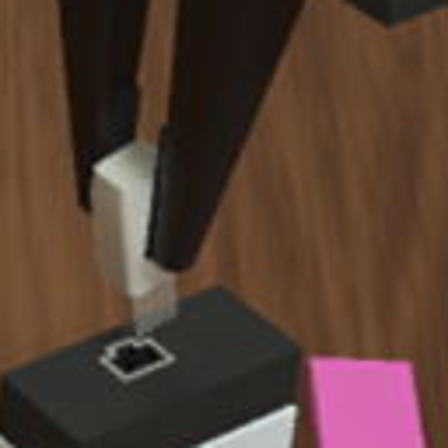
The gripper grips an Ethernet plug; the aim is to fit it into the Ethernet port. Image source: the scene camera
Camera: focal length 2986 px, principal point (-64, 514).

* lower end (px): (147, 320)
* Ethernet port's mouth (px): (137, 359)
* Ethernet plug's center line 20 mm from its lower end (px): (141, 251)
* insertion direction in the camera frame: [-0.05, 0.76, 0.65]
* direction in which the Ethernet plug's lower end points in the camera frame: [0.12, 0.68, 0.73]
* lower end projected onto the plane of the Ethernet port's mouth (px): (142, 363)
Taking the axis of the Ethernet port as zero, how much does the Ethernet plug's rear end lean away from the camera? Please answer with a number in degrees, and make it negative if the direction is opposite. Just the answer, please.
-8
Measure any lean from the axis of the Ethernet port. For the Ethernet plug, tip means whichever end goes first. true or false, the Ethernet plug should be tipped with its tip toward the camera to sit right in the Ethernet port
true
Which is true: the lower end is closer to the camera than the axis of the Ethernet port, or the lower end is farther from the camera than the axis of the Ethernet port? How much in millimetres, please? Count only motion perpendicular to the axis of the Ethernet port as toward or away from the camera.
1.3 mm closer
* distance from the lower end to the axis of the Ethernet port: 1.8 mm
